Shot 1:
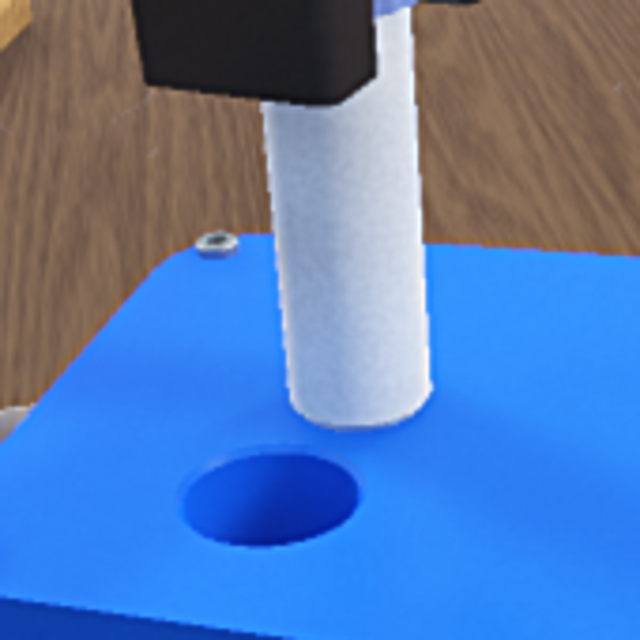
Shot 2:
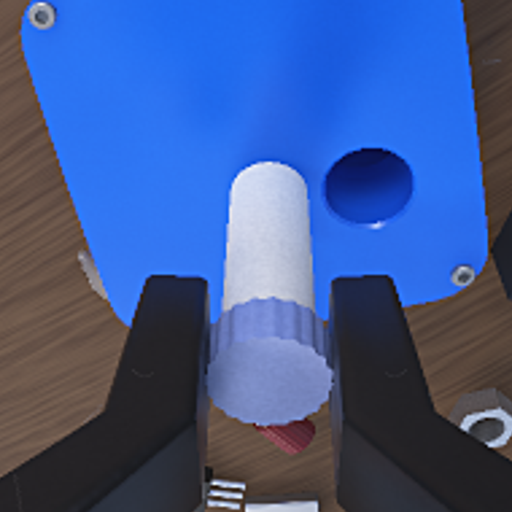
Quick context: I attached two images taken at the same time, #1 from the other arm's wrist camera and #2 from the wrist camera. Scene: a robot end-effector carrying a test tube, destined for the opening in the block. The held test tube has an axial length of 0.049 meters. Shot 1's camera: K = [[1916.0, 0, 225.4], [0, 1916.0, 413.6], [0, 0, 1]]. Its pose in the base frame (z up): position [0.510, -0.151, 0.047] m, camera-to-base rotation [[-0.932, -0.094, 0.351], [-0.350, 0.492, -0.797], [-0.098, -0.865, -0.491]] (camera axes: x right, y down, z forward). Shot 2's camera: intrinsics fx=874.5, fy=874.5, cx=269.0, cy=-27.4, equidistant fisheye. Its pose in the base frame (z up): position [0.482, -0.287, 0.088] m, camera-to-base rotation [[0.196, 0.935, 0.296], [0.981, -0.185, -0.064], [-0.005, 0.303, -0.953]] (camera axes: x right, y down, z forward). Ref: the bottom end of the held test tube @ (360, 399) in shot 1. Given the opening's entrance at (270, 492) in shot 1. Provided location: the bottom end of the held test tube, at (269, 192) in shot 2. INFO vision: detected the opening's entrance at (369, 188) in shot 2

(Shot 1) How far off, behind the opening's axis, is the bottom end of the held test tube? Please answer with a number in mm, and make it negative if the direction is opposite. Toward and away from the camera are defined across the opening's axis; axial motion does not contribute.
15.4
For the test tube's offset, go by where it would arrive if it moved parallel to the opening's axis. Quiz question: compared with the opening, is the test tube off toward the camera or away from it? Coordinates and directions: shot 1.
Away from it
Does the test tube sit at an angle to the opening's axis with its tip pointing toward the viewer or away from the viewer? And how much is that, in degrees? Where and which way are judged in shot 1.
0 degrees
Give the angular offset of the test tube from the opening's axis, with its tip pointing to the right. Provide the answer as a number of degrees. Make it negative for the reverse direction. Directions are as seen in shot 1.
0
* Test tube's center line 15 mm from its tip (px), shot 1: (350, 259)
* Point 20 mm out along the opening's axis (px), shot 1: (250, 294)
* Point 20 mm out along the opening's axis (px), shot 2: (381, 254)
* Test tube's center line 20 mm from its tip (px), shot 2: (268, 258)
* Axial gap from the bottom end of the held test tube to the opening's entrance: 0.2 mm
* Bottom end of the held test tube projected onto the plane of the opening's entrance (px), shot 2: (269, 191)
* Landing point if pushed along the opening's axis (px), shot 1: (360, 400)
